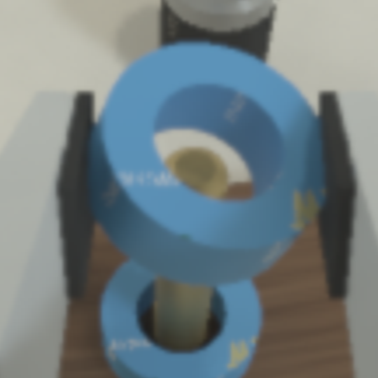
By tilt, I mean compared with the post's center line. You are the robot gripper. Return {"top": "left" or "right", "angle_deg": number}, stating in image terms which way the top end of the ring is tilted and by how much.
{"top": "right", "angle_deg": 15}
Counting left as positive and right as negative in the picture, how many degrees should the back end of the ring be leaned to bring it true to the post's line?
15°
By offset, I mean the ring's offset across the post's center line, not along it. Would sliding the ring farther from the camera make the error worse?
No
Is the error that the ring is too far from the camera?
No
